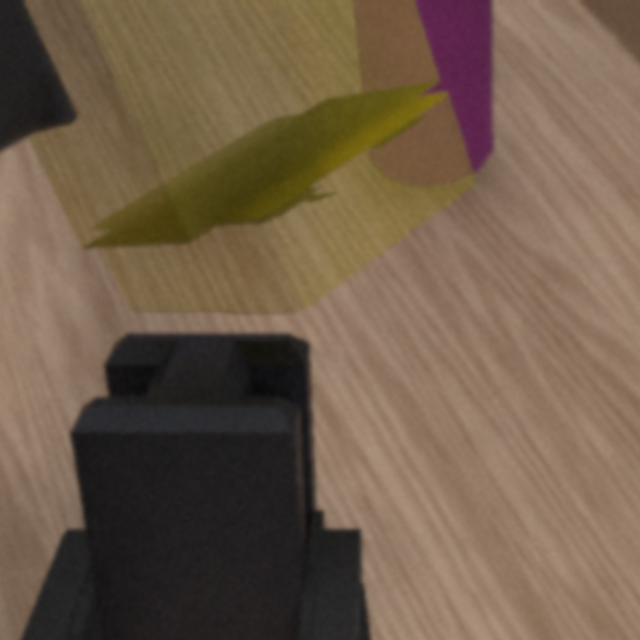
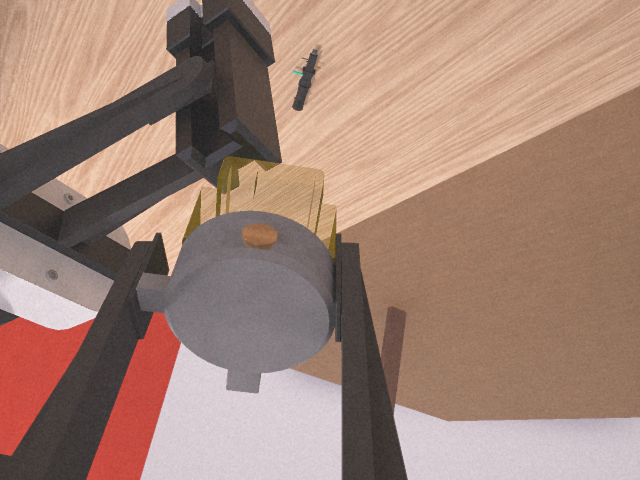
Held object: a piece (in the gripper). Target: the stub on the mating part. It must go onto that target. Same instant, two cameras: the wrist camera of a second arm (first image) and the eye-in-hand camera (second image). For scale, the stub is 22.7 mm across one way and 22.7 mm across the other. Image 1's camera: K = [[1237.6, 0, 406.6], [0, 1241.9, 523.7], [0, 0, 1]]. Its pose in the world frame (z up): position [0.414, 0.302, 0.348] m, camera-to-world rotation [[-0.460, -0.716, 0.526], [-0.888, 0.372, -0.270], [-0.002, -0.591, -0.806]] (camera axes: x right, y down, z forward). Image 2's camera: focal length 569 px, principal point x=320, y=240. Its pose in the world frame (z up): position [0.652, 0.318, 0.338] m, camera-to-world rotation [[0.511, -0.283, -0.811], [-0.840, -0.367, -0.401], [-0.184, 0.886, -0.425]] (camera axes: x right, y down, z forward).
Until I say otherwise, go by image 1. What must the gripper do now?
Swing the piece's rear end 19° right and 3° toward the camera, pivoting on its leading end. Turn it 41° counterclockwise, as seen from its rear end. Shift the piece 12 mm left and 3 mm toward the camera. Then push it straight on.
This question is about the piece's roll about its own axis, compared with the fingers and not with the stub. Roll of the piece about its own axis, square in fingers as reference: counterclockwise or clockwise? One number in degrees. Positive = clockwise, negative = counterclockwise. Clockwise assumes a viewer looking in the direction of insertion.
9
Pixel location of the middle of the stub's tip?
x=196, y=367
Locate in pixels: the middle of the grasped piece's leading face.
x=301, y=246
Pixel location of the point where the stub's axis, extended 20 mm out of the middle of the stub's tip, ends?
x=178, y=181
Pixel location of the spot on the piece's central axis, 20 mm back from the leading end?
x=225, y=59
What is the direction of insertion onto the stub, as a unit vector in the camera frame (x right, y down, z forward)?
[0.00, 0.85, 0.52]
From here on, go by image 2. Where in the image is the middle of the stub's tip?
x=230, y=163
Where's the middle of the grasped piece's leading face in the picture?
x=269, y=204
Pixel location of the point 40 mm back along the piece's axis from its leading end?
x=253, y=294
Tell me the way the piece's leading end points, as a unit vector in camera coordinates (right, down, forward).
[0.03, -0.60, 0.80]
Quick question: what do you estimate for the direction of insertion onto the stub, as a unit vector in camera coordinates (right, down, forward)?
[-0.15, -0.79, 0.60]
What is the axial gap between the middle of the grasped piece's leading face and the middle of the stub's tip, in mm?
12 mm
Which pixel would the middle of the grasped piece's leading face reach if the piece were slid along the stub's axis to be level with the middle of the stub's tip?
x=266, y=176
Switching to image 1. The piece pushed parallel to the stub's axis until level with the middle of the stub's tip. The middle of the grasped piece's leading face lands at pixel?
x=305, y=348
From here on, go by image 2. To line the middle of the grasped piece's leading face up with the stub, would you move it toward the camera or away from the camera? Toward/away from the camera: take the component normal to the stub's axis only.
Toward
